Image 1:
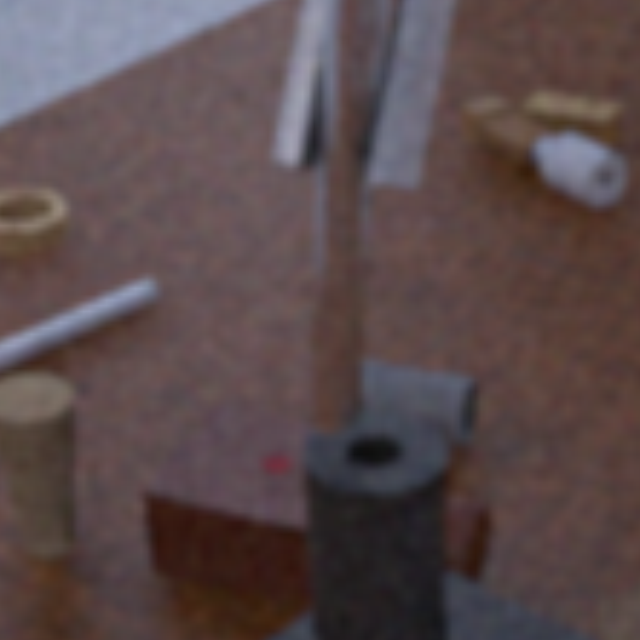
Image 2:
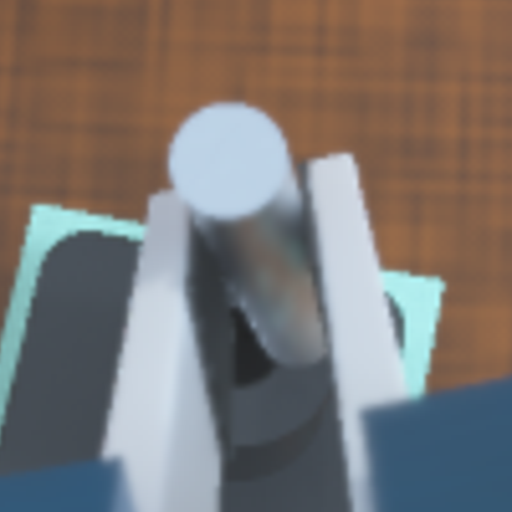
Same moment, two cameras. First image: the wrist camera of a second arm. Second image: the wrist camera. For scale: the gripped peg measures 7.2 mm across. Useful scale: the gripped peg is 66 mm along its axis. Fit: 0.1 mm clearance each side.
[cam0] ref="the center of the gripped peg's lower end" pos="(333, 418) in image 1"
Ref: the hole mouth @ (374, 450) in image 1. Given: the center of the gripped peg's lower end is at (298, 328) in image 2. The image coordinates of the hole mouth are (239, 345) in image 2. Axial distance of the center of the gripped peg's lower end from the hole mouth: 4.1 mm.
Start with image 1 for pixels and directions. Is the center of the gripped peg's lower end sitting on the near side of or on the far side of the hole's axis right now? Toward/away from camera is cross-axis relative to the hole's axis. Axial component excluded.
far side
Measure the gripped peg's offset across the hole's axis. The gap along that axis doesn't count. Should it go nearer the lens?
Yes
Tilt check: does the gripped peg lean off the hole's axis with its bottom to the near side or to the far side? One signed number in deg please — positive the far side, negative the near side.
+3
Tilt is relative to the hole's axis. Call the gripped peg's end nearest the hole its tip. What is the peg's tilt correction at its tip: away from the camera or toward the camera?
The tip needs 3° toward the camera.
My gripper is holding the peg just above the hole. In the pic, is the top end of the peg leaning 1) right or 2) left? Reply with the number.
1
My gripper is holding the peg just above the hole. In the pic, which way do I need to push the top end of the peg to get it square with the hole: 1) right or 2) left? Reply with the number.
2
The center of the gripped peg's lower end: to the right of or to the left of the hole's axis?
left
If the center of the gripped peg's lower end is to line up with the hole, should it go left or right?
right
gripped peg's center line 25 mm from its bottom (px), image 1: (342, 256)
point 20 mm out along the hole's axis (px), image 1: (370, 320)
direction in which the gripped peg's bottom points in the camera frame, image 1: [-0.08, 0.95, 0.31]
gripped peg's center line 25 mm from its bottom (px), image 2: (278, 280)
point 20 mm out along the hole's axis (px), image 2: (238, 310)
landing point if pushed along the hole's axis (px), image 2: (297, 335)
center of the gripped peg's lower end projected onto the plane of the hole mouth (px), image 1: (334, 443)
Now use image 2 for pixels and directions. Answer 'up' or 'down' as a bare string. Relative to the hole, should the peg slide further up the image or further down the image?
down
